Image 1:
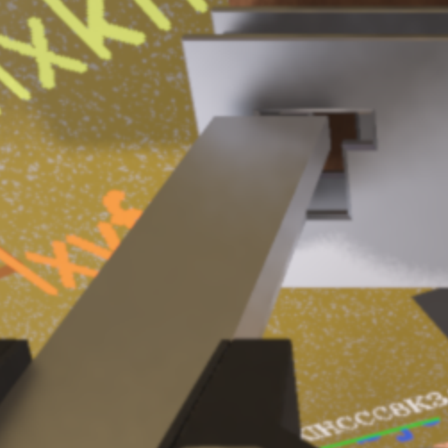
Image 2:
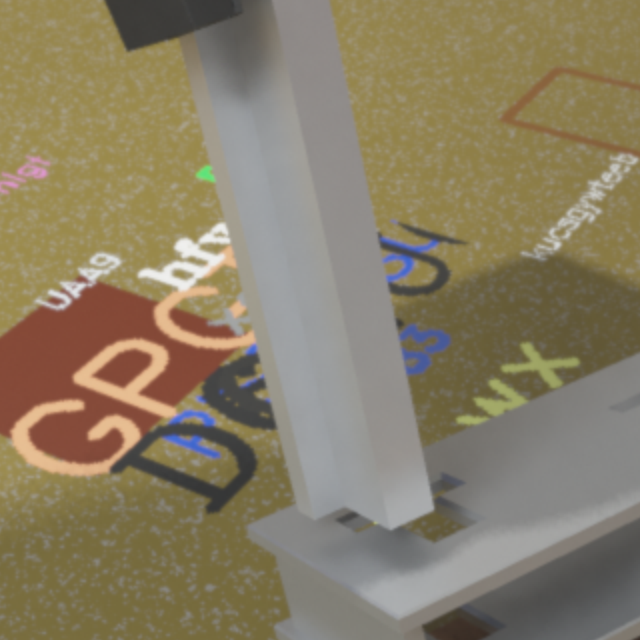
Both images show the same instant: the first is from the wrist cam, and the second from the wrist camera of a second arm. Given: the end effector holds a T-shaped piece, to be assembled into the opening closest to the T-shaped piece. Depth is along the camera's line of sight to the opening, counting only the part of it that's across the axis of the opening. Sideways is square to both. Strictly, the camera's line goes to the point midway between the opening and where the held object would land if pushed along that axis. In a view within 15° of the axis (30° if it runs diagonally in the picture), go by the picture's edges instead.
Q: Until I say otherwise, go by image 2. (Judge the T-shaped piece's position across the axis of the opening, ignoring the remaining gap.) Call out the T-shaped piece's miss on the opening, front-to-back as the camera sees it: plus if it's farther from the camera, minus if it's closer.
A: -1.9 mm

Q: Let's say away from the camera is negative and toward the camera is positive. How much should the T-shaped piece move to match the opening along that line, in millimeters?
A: -1.9 mm

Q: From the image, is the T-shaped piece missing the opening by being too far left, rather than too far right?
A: Yes

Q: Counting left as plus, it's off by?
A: 6.0 mm

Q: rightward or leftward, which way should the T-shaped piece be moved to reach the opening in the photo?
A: rightward
